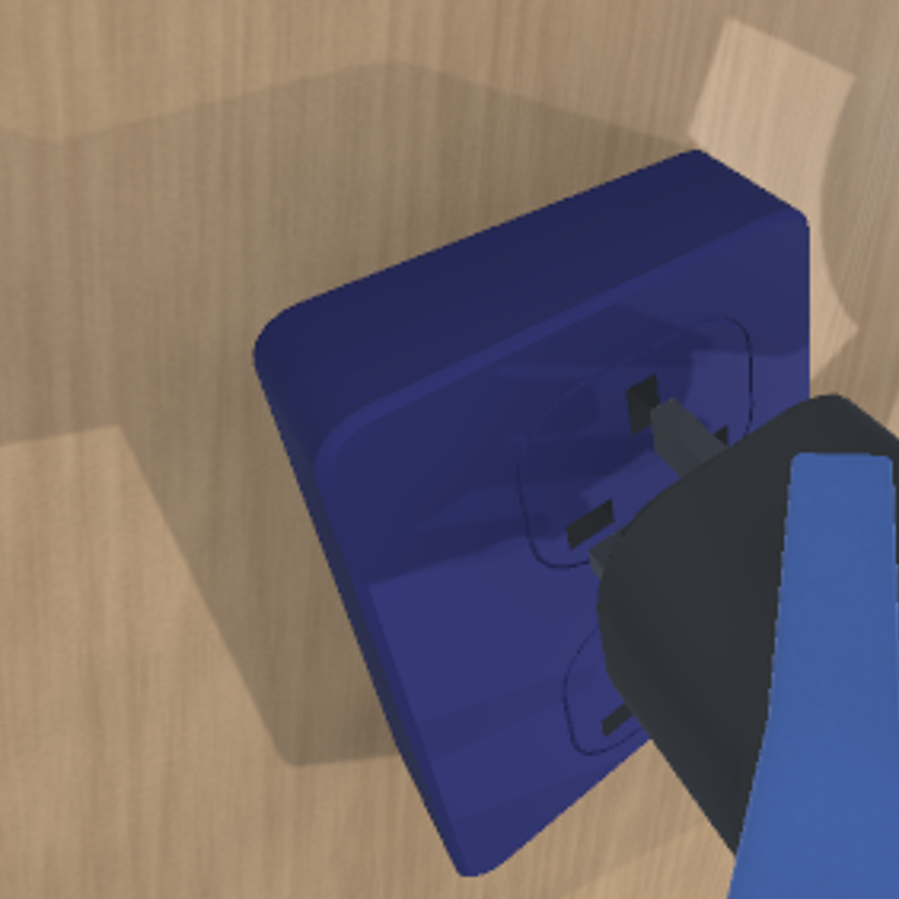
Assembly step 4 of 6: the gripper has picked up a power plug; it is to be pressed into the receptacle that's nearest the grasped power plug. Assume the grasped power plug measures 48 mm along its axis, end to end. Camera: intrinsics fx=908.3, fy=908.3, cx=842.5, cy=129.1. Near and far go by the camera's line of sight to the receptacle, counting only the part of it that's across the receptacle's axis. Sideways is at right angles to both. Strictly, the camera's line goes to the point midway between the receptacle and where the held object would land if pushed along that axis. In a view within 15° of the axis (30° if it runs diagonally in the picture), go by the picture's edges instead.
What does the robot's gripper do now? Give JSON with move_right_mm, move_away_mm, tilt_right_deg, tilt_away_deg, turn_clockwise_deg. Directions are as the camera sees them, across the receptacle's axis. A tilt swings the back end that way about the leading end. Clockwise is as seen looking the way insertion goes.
{"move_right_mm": 0.0, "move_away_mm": 0.0, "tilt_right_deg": 0, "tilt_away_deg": 0, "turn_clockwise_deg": 0}
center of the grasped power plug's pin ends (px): (665, 458)
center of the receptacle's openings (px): (648, 440)
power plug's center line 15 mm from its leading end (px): (726, 521)
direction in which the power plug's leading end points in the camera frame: [-0.69, -0.35, 0.63]
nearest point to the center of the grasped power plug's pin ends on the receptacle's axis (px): (665, 459)
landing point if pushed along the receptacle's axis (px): (648, 440)
